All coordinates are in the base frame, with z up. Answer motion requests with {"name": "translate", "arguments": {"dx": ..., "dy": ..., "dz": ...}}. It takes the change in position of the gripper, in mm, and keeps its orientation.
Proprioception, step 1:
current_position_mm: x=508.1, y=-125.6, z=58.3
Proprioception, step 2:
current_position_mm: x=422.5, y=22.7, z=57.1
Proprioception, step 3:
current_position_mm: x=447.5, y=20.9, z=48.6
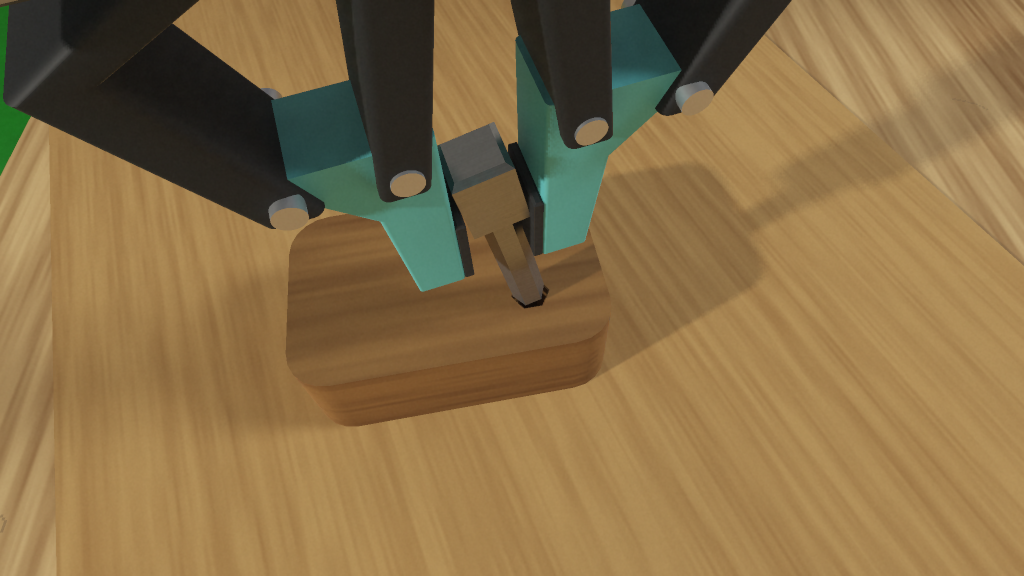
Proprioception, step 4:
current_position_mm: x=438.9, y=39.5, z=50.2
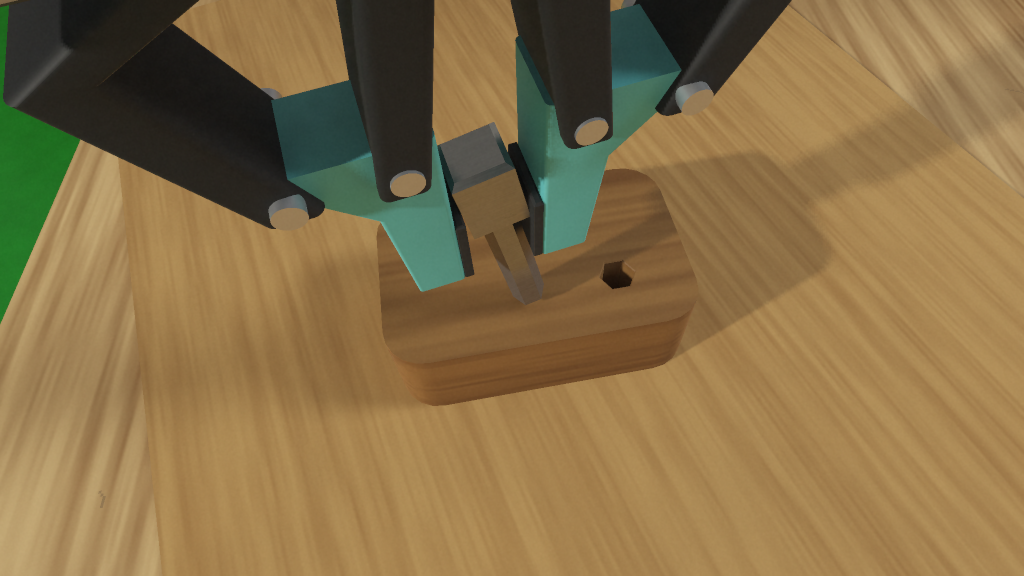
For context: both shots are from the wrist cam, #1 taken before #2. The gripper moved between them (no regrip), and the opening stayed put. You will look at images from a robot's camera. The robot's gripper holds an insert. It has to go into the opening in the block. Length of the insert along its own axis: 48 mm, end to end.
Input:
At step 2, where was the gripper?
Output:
x=422.5, y=22.7, z=57.1
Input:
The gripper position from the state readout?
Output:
x=438.9, y=39.5, z=50.2
